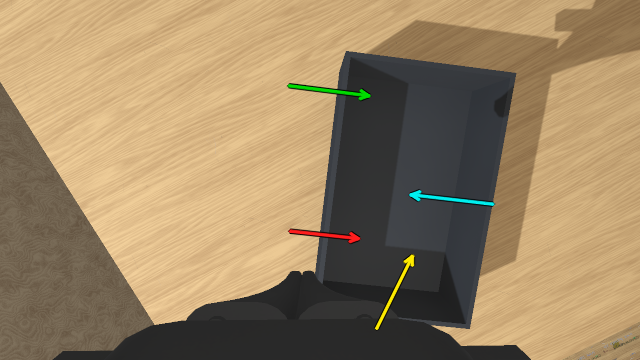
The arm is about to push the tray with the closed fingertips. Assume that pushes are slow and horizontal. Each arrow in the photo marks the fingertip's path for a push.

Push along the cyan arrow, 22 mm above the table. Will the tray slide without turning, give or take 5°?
Yes.
